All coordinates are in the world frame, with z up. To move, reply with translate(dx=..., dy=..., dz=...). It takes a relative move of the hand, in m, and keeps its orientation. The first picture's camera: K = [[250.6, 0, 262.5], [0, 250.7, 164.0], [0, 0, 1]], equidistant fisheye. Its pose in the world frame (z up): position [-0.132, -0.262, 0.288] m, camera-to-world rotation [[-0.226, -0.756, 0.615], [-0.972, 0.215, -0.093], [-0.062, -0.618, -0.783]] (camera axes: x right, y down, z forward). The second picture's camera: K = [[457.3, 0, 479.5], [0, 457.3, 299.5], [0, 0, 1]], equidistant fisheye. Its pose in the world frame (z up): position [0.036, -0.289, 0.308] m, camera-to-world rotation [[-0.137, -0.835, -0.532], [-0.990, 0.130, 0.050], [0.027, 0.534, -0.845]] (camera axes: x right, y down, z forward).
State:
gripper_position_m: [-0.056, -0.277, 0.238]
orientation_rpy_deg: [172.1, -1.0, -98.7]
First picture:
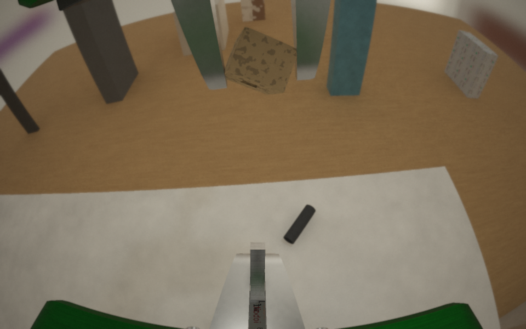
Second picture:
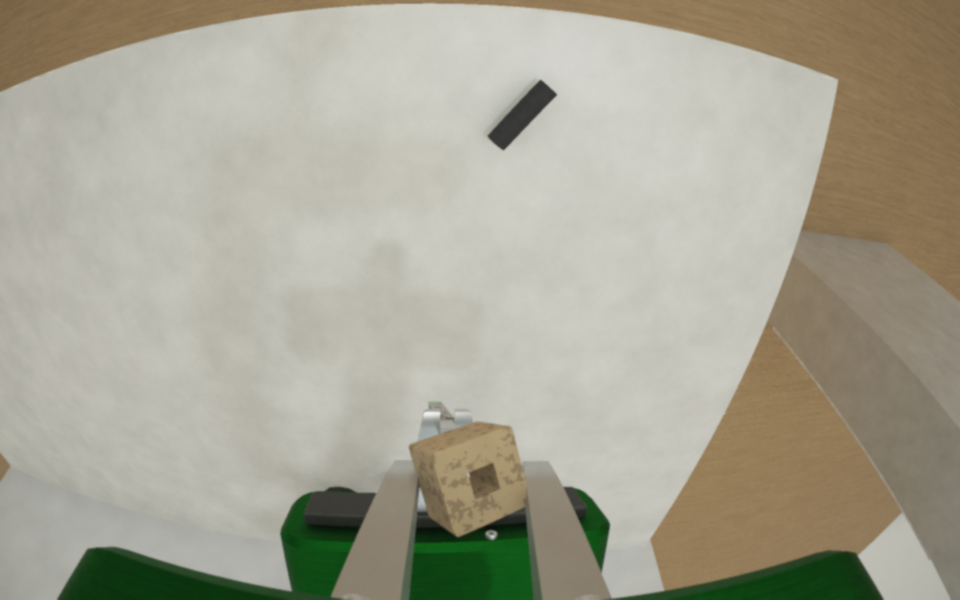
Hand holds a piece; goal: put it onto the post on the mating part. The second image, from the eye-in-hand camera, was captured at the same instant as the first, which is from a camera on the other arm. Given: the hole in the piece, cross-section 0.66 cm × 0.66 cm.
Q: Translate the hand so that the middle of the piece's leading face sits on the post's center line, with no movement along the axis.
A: translate(dx=-0.001, dy=-0.003, dz=0.000)
